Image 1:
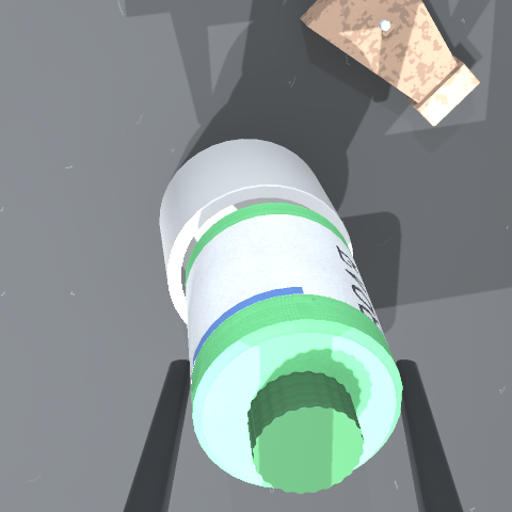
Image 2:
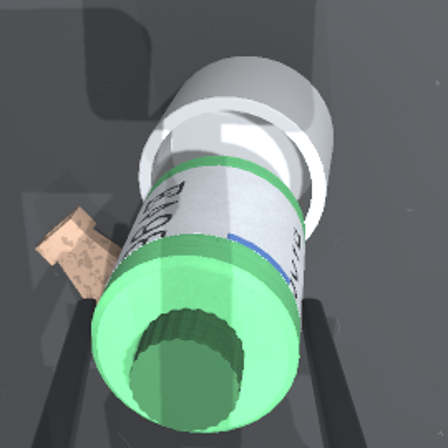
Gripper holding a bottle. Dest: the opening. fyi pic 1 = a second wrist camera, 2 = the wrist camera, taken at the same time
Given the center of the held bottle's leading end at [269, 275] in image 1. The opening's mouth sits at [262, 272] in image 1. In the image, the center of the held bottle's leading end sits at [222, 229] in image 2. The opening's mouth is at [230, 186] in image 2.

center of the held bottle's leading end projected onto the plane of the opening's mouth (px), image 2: [230, 207]
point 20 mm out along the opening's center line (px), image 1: [274, 305]
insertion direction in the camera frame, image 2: [0.19, -0.42, 0.88]
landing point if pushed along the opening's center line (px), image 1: [261, 252]
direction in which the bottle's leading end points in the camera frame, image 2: [0.14, -0.40, 0.91]
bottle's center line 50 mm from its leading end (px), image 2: [198, 325]

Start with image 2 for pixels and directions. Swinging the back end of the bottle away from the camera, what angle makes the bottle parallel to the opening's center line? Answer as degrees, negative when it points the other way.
3

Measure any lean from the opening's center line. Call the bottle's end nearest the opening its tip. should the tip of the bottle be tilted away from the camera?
no

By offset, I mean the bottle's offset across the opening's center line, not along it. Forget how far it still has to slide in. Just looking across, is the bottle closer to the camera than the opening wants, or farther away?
farther away

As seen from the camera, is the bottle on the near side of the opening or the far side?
far
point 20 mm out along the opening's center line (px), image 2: [218, 217]
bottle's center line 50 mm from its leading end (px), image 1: [293, 383]

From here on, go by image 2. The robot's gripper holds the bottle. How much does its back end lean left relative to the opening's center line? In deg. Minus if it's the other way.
-3

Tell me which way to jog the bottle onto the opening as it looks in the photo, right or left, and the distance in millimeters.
Left, 2.2 millimeters

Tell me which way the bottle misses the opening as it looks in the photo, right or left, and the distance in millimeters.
Right, 2.2 millimeters
